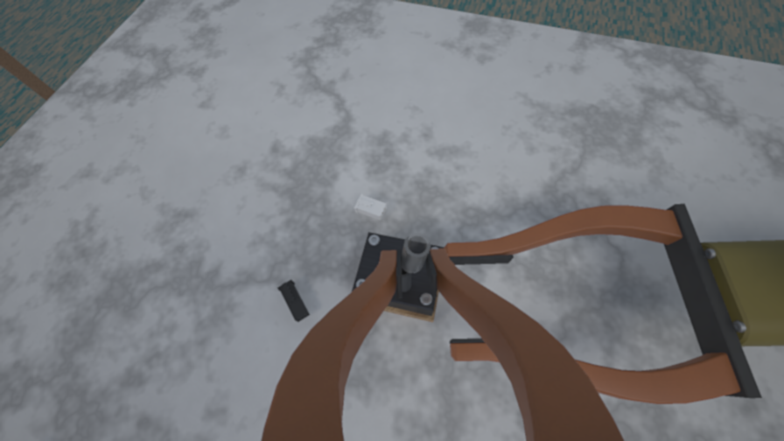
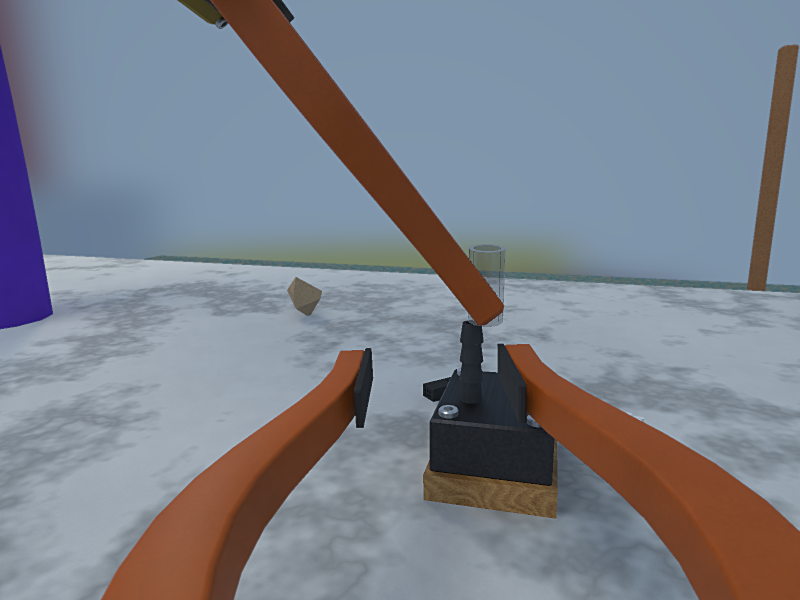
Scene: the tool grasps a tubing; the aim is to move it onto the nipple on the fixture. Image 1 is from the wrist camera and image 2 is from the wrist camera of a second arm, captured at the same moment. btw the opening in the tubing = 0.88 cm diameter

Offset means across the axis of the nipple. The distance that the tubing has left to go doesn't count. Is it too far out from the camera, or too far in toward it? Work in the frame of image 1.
Too far out from the camera, 4.1 mm.

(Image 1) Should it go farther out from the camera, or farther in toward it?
Farther in toward the camera, 4.1 mm.

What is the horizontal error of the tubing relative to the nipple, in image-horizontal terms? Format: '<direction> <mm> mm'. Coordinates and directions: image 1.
right 4.4 mm

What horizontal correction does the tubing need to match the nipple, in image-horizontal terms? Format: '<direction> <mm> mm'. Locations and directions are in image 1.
left 4.4 mm

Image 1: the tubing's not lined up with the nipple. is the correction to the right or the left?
to the left

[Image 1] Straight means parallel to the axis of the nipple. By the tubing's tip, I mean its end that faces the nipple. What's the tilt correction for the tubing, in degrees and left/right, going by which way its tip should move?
5° right
